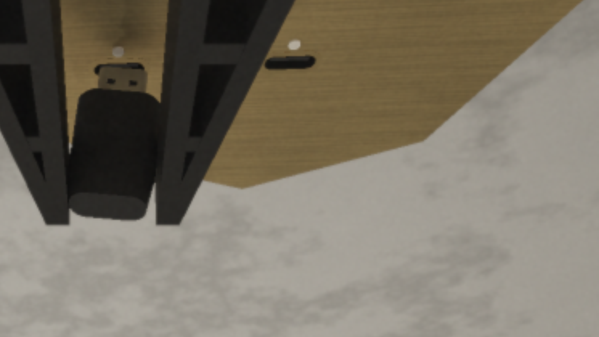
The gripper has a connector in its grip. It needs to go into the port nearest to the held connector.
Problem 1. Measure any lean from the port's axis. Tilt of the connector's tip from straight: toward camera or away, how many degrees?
Away, 2°
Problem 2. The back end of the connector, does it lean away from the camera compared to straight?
No
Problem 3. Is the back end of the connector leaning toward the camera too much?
Yes
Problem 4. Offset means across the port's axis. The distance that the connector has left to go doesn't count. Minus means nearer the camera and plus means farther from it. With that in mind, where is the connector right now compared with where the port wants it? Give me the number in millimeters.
-3.0 mm
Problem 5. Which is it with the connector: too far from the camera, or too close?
Too close to the camera, 3.0 mm.
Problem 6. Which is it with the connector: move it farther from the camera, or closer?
Move it farther from the camera, 3.0 mm.
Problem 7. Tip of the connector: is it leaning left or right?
Right.
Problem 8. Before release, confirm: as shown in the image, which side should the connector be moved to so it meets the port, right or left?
Left
